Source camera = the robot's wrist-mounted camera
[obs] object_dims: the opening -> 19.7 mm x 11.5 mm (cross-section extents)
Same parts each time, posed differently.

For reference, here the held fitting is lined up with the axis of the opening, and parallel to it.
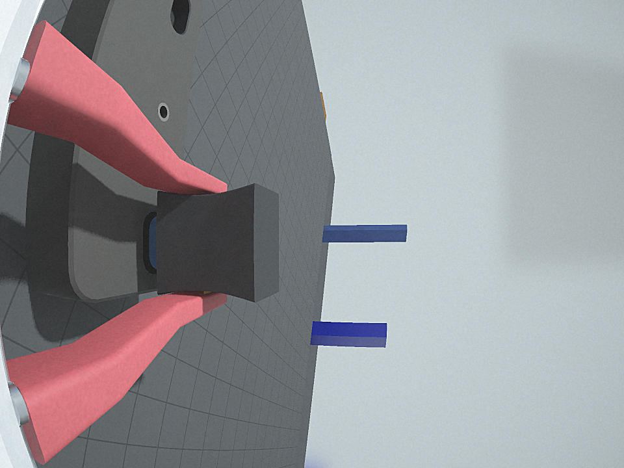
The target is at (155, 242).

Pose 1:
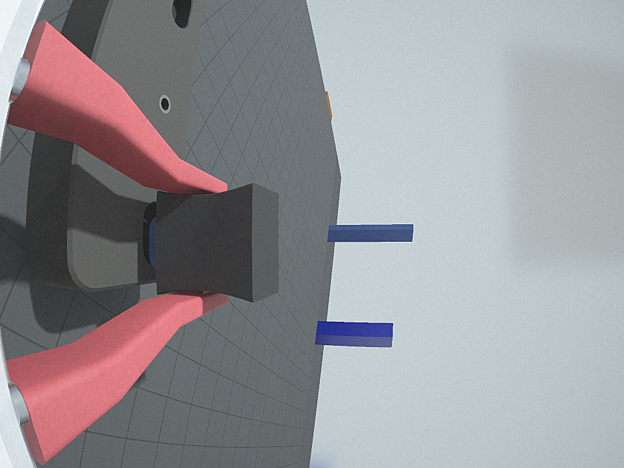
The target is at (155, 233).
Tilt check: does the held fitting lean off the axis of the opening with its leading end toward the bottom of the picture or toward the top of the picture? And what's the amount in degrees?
0°
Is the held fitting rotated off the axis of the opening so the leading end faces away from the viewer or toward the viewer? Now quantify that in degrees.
0°
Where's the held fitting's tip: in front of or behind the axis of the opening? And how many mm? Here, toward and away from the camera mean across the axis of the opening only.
behind, 0.3 mm
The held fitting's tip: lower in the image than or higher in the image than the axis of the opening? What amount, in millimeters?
lower, 2.8 mm

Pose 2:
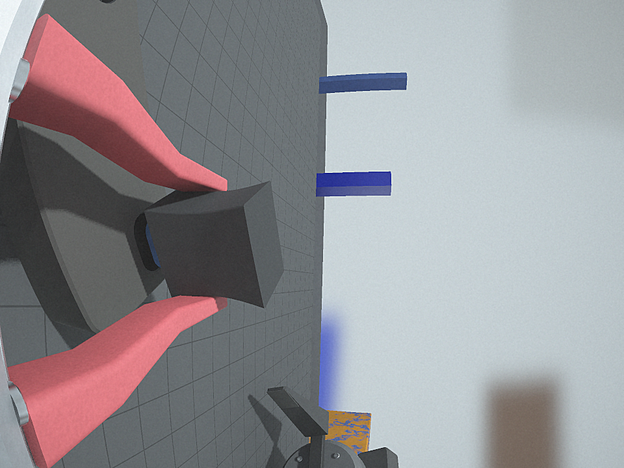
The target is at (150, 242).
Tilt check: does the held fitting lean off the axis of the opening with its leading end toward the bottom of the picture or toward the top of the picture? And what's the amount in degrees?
0°
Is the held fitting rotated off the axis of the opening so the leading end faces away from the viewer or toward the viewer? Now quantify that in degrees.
0°
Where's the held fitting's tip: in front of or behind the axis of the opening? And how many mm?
in front, 0.6 mm
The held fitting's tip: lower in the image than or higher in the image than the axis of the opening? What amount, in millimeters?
0.0 mm

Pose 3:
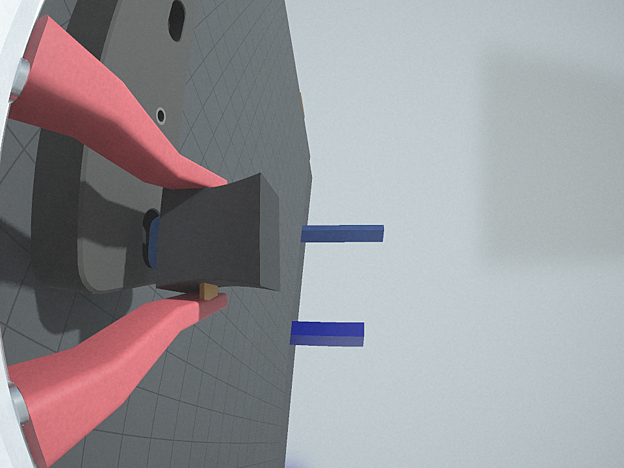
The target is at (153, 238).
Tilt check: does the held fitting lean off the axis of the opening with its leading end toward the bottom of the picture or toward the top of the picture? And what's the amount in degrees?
down, 4°
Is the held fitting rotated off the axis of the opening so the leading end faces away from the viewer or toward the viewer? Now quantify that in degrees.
0°
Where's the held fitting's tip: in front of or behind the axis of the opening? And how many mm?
in front, 6.8 mm
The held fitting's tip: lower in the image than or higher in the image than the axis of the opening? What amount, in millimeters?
lower, 1.8 mm

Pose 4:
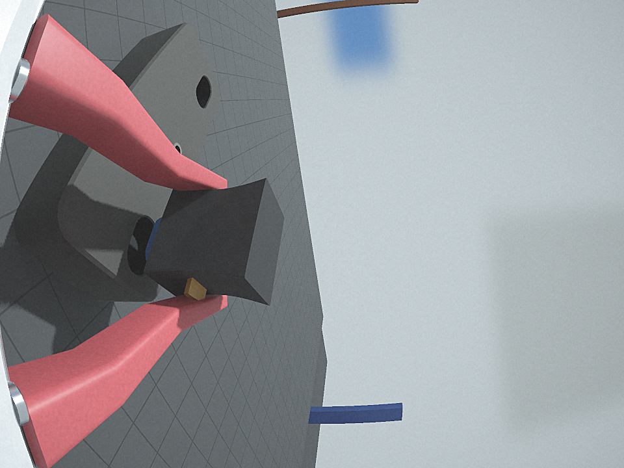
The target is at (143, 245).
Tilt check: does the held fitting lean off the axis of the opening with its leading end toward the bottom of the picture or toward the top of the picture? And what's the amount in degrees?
up, 4°
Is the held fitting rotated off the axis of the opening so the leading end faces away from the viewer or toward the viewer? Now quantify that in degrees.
away, 3°
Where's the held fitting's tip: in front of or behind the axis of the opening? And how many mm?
behind, 1.9 mm
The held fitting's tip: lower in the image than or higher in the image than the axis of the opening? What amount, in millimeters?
higher, 0.5 mm

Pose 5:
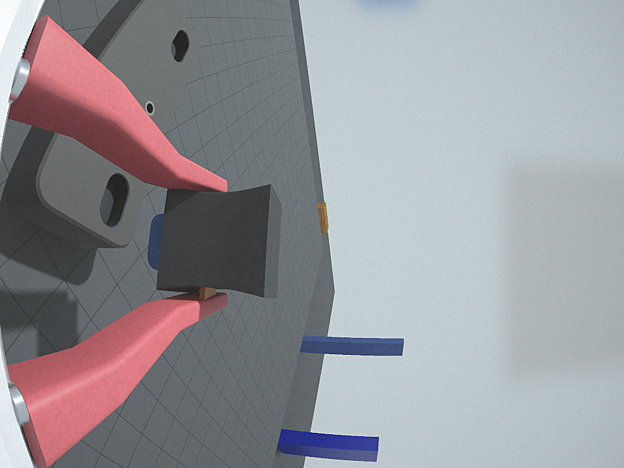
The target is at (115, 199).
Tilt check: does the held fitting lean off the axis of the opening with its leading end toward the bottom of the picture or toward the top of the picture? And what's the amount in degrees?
up, 2°
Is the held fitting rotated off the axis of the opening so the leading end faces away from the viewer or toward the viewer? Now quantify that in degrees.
toward, 8°
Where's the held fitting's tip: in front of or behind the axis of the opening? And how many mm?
in front, 6.7 mm
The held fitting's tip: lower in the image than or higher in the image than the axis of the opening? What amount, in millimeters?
lower, 14.5 mm

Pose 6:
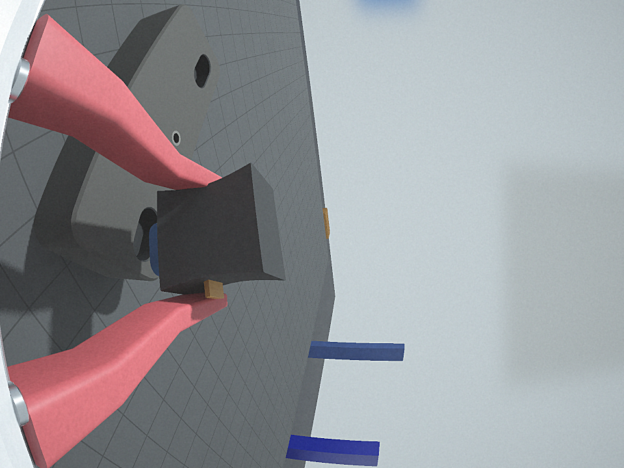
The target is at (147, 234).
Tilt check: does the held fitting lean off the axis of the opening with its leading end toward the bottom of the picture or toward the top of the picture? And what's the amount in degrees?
down, 12°
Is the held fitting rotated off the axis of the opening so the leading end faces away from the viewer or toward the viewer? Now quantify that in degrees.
toward, 3°
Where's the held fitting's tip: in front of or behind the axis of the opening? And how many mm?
in front, 12.1 mm
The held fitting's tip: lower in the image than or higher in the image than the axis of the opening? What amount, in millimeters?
lower, 5.5 mm

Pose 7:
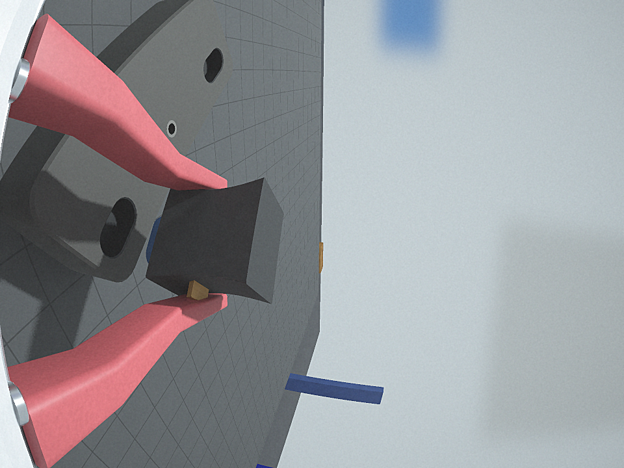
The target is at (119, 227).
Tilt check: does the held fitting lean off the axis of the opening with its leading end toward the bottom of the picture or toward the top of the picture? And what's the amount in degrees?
down, 6°
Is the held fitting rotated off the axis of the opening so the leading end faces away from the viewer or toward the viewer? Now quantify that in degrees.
away, 1°
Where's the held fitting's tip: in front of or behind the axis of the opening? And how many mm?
behind, 6.6 mm
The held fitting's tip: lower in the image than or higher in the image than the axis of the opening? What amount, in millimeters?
lower, 2.9 mm
